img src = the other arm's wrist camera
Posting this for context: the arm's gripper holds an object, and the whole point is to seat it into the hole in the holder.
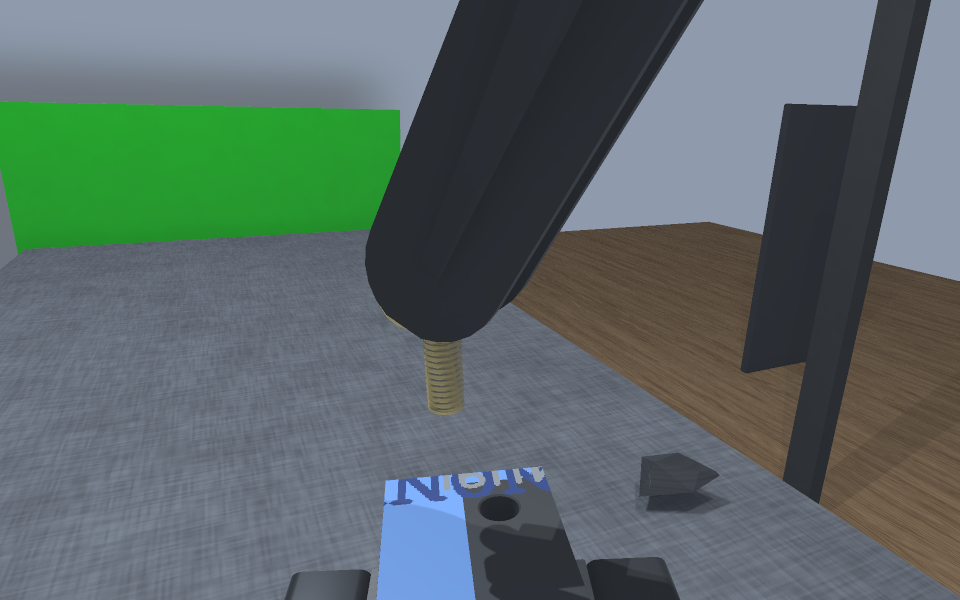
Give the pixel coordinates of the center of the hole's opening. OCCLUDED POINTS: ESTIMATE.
(499, 507)

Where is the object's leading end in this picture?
(446, 406)

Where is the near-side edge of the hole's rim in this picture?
(500, 520)

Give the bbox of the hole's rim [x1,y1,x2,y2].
[479, 494, 519, 520]

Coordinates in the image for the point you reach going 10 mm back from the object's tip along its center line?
(442, 348)

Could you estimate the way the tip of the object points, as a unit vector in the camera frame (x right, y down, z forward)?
[0.04, 0.95, 0.30]

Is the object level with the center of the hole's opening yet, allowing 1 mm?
No

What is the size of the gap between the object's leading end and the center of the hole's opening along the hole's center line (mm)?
19.6 mm

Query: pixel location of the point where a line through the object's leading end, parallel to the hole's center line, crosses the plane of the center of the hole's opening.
(452, 511)

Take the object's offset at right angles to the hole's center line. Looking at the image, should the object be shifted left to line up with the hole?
No

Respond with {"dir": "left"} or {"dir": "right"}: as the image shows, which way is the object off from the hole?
{"dir": "left"}

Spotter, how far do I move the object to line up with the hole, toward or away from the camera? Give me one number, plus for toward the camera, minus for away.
-0.6 mm

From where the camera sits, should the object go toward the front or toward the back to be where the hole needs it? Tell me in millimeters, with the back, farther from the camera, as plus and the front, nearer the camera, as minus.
+0.6 mm
